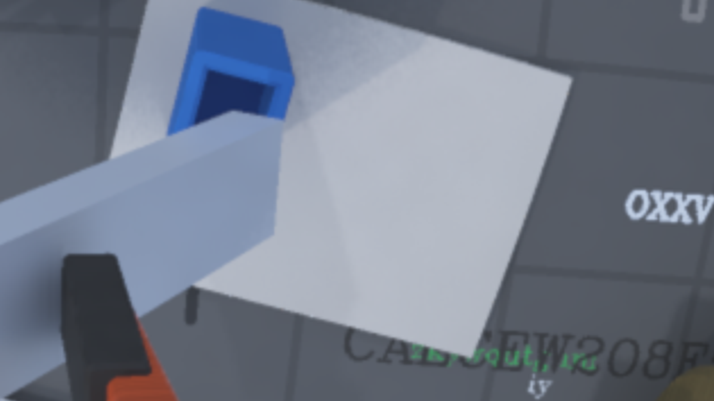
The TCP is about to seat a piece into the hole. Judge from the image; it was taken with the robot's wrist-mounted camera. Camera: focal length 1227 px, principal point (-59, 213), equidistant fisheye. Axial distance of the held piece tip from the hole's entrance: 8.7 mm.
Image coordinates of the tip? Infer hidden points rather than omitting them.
(253, 173)
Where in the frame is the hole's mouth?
(225, 140)
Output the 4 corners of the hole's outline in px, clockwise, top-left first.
(207, 70), (275, 87), (241, 207), (175, 190)
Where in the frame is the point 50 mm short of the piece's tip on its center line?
(74, 262)
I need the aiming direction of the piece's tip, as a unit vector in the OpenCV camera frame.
[0.64, -0.24, 0.73]
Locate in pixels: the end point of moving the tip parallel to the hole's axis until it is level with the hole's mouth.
(252, 156)
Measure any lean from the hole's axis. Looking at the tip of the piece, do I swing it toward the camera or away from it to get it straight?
Toward
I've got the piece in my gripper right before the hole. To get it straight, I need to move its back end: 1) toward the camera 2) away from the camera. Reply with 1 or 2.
2
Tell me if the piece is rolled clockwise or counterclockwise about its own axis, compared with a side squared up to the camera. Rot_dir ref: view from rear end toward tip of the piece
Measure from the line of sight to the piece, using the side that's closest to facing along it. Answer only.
clockwise
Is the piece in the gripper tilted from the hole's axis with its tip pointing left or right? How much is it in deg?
right, 27°
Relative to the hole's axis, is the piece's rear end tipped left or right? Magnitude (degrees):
left, 27°
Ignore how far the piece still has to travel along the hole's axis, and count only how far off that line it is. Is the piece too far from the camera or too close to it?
Too far from the camera, by 2.9 mm.
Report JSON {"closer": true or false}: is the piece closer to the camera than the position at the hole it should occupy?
{"closer": false}
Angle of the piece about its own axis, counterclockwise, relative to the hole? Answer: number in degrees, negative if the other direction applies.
12
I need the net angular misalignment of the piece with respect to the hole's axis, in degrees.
27°
